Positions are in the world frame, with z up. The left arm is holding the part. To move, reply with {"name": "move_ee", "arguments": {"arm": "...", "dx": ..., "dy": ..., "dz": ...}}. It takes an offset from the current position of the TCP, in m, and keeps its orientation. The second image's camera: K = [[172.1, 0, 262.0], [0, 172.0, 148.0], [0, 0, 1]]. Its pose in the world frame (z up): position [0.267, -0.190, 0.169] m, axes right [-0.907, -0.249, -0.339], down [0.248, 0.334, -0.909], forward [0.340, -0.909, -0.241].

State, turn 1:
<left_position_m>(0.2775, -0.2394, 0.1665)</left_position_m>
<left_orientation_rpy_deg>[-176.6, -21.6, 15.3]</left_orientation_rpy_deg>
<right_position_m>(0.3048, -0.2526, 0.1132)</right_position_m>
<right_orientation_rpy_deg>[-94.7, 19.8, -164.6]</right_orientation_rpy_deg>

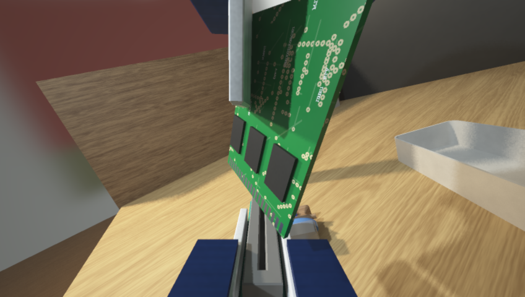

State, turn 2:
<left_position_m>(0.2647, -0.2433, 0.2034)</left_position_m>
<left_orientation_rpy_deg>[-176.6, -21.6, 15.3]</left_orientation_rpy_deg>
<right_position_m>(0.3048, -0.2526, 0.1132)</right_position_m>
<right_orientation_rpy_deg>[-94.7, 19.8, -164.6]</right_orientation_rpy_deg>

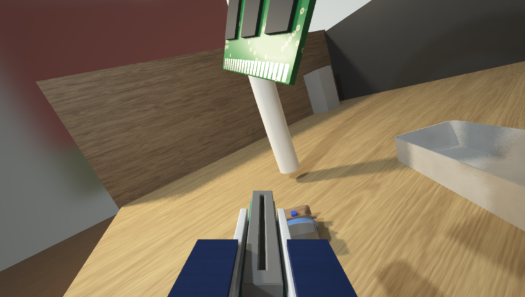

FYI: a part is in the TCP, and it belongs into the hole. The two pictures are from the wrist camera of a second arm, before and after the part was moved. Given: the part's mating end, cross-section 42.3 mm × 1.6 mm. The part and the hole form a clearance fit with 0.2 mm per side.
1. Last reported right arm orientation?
[-94.7, 19.8, -164.6]

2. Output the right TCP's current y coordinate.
-0.2526 m

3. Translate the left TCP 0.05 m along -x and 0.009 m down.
{"name": "move_ee", "arguments": {"arm": "left", "dx": -0.0500, "dy": 0.0000, "dz": -0.0090}}
